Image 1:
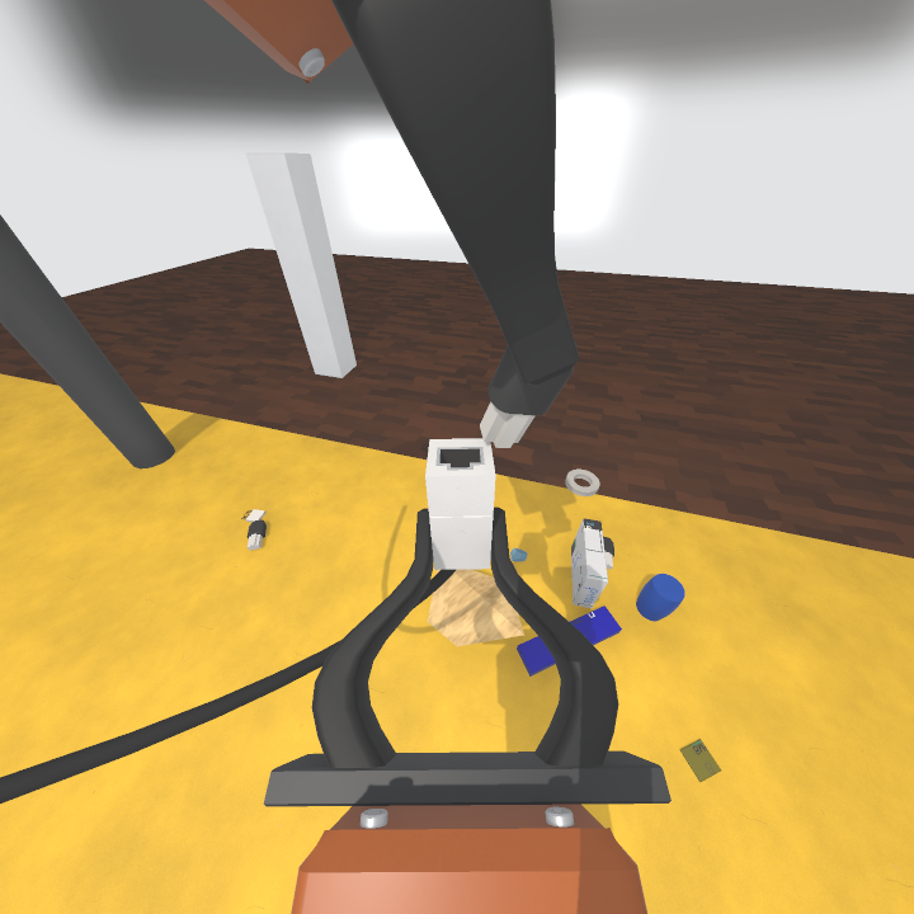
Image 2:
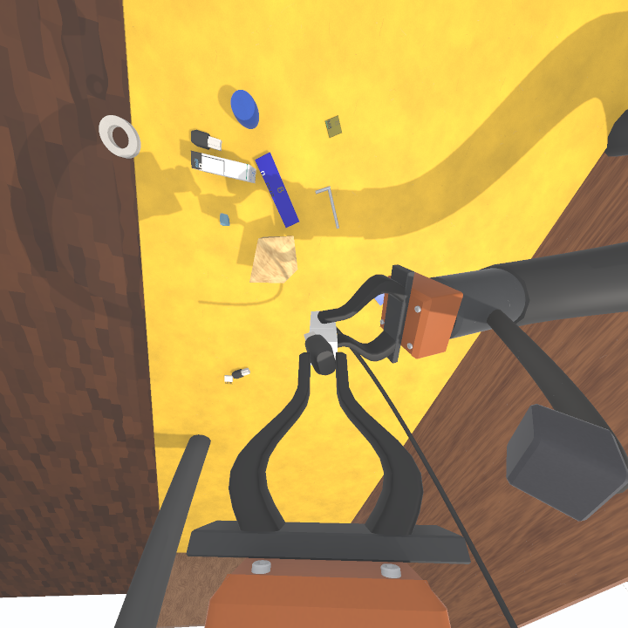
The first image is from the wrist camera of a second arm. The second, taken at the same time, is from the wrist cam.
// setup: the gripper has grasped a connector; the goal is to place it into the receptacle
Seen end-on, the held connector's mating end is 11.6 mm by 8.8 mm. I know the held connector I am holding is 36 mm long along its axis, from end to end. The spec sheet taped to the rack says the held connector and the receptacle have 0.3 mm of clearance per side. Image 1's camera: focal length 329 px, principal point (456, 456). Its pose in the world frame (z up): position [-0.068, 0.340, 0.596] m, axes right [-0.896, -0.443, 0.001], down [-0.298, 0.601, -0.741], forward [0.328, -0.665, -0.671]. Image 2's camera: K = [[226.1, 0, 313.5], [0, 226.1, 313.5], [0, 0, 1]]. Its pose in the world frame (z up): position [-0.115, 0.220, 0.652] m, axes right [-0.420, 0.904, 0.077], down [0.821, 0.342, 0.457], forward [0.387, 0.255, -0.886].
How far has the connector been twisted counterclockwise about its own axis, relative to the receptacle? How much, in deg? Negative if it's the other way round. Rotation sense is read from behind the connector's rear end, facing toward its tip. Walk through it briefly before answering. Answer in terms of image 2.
Across its tip, its midline runs from (304, 343) to (317, 338)
Matched to the receptacle, that would run from (304, 341) to (317, 340)
So it's rolled about 11° counterclockwise
Answer: +11
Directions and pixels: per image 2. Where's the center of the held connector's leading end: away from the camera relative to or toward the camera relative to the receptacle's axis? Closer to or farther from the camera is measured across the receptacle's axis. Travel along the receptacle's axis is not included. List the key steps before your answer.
Image 2: tip at (310, 340), receptacle at (323, 353)
Image 1: tip at (498, 434), receptacle at (460, 455)
Let g be the gap along the axis, d the offset away from image 2's camera, and s the offset to the right in image 2
s ≈ -8.3 mm
In image 2 it looks -8.2 mm out along the axis: 0.62 g + 0.78 d + 0.03 s = -8.2
In image 1 it looks 12.3 mm across the axis (right is positive): -1.0 d - 0.04 s = 12.3
Solving: g = 2.2 mm, d = -12.0 mm
Answer: toward
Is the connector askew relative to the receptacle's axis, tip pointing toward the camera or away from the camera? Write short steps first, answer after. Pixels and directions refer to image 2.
Tip at (310, 340)
30 mm back along its center line: (323, 358)
If it were straight, that would be at (308, 374)
The difference has a component of 12.7 px toward the camera
At about 1.47 px/mm, that's 12.7 / 1.47 = 8.6 mm
Its rear end leans asin(8.6 / 30) = 17° that way, so its tip points away from the camera
Answer: away
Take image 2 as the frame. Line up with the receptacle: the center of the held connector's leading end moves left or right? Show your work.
Tip at (310, 340), receptacle at (323, 353)
Gap along the axis ≈ 2.3 mm
Pushed straight in, it lands at (311, 338)
Its miss has a component of 12.5 px left
Scale that way ≈ 1.51 px/mm
Offset = 12.5 / 1.51 = 8.3 mm
Answer: right
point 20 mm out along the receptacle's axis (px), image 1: (459, 395)
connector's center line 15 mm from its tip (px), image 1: (517, 400)
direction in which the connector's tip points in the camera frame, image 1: [-0.26, 0.60, 0.76]
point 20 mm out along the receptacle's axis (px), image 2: (323, 374)
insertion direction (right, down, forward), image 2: [0.03, -0.48, 0.88]
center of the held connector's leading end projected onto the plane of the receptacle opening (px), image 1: (498, 440)
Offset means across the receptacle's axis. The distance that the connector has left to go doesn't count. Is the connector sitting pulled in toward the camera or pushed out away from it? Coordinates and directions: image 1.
Pushed out away from the camera, 8.7 mm.
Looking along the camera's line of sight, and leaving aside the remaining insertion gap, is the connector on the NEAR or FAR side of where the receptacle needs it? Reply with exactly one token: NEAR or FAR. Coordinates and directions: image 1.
FAR
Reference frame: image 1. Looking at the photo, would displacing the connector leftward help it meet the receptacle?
Yes
